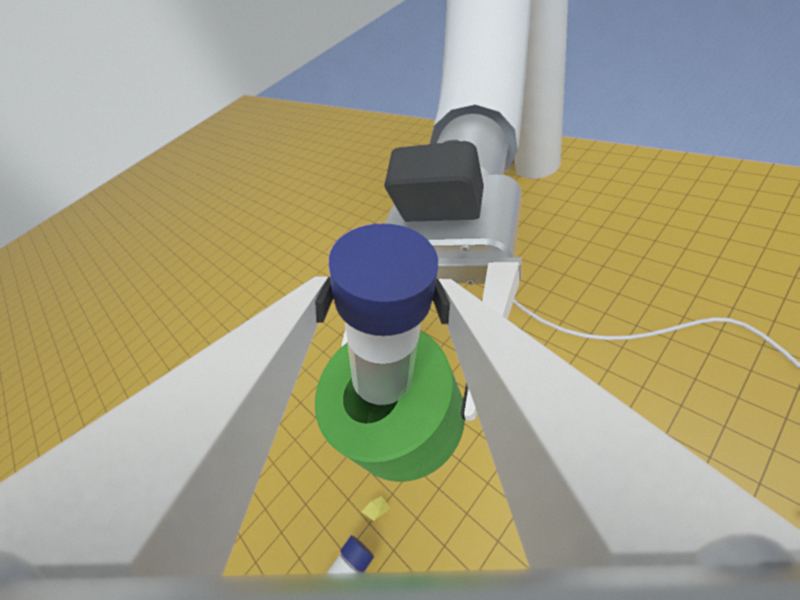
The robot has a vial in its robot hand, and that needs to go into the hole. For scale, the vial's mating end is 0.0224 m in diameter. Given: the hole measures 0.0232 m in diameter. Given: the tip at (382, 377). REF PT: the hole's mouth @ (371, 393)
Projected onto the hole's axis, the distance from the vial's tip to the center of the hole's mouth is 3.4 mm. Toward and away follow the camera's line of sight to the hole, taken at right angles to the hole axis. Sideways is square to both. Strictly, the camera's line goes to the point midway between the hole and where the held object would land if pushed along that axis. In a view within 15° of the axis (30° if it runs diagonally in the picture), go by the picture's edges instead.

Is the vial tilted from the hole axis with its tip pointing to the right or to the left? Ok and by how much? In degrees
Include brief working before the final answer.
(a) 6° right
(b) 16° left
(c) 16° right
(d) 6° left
Tip at (382, 377)
50 mm back along its center line: (383, 290)
If it were straight, that would be at (323, 298)
The difference has a component of 50.9 px to the right
At about 3.69 px/mm, that's 50.9 / 3.69 = 13.8 mm
Its tail end leans asin(13.8 / 50) = 16° that way, so its tip points to the left
Answer: b

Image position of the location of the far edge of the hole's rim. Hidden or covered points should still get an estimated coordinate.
(355, 373)

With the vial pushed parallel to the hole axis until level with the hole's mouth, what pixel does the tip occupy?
(385, 381)

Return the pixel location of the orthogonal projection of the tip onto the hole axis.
(368, 389)

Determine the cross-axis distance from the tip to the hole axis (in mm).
6.9
